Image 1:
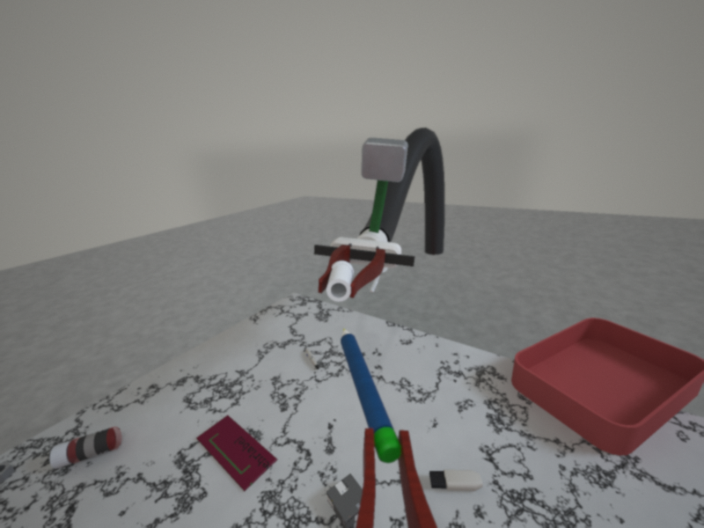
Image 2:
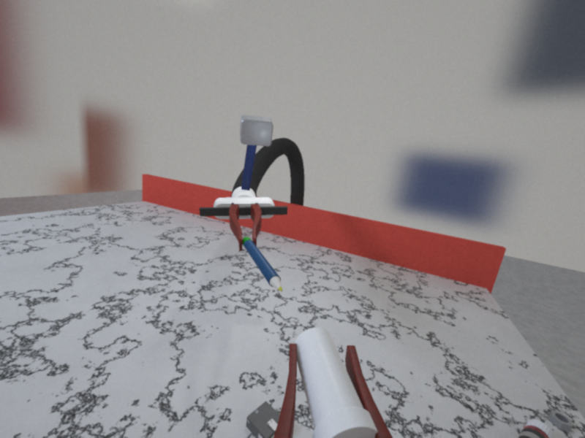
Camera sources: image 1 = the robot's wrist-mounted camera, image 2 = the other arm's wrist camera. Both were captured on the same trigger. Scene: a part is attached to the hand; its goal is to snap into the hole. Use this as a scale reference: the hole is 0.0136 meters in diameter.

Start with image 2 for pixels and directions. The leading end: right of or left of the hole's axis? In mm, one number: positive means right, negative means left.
-8.6
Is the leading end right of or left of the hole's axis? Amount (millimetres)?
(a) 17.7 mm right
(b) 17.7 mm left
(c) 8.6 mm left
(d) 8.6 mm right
c
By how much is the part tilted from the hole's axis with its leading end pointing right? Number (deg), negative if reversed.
13.2
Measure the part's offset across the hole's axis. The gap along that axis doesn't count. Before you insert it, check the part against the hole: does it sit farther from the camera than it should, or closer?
Farther
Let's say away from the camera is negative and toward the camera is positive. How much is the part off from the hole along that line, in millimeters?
-3.0 mm
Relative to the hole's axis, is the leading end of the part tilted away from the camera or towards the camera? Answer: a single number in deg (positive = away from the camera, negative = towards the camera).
3.4
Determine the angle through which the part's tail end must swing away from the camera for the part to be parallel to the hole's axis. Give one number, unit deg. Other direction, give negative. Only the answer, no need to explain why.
3.4
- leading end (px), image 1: (343, 329)
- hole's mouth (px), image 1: (338, 290)
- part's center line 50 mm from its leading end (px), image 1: (361, 376)
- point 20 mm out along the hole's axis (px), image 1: (337, 299)
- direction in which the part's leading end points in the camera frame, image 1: [-0.21, -0.30, 0.93]
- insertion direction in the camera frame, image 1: [0.02, -0.29, 0.96]
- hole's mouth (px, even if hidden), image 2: (312, 343)
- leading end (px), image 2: (281, 291)
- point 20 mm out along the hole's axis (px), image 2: (303, 317)
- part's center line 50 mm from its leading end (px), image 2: (260, 260)
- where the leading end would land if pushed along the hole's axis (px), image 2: (298, 353)
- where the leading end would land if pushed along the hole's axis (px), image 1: (347, 296)
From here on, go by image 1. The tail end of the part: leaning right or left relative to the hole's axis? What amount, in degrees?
right, 13.6°
